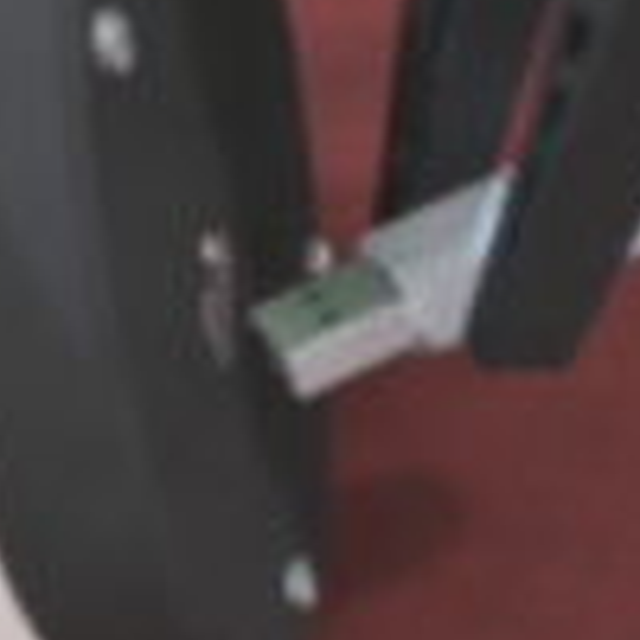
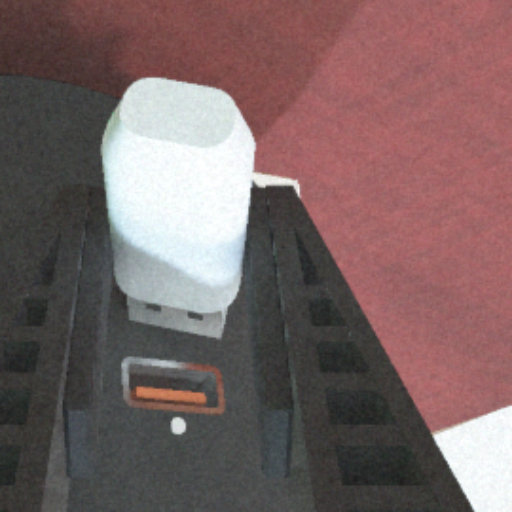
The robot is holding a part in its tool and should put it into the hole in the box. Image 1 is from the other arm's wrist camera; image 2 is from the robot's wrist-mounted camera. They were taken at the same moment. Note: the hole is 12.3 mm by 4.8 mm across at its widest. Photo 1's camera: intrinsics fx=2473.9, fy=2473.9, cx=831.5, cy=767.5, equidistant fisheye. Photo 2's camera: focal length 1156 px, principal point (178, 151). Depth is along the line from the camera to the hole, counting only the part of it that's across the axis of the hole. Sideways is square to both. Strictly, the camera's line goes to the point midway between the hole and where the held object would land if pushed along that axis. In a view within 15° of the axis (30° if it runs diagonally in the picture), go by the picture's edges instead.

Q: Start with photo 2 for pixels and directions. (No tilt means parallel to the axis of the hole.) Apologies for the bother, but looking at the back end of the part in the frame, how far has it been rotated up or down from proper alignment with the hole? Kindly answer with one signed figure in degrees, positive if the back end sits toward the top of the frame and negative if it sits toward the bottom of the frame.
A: +17°
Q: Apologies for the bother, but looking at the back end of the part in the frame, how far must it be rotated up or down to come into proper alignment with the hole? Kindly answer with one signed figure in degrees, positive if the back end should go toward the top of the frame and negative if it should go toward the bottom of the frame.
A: -17°
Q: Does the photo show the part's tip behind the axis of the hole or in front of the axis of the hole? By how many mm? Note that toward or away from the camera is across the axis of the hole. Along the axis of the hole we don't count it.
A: 5.8 mm behind
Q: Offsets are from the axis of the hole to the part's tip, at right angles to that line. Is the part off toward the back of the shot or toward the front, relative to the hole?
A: Toward the back
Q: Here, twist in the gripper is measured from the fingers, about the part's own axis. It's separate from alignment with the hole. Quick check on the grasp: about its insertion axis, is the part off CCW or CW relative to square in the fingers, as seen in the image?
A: CW
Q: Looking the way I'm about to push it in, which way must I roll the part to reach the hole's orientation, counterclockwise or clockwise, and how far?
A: Counterclockwise, 17°.
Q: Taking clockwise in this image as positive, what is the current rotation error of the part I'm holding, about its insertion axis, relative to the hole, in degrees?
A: +17°
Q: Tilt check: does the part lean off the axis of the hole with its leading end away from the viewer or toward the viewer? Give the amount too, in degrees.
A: 20 degrees away
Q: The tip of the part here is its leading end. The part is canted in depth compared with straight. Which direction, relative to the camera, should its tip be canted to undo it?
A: Toward the camera
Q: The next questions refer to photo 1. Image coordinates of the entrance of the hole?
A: (220, 292)
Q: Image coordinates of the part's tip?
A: (272, 355)
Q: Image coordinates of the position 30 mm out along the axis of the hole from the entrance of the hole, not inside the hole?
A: (557, 248)
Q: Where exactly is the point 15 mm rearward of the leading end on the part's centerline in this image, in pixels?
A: (419, 284)
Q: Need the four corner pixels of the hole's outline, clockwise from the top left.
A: (219, 224), (231, 263), (221, 361), (208, 322)
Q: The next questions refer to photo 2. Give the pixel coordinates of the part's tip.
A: (178, 314)
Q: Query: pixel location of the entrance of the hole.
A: (173, 386)
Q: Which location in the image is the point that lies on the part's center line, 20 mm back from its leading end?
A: (178, 241)
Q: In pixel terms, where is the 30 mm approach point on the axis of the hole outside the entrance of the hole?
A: (296, 284)
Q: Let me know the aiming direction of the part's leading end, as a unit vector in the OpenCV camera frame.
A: [0.00, 0.53, 0.85]
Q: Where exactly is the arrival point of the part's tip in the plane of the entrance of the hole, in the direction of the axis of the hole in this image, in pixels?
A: (168, 322)
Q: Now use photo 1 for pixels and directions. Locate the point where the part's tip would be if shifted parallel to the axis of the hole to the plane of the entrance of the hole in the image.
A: (242, 359)
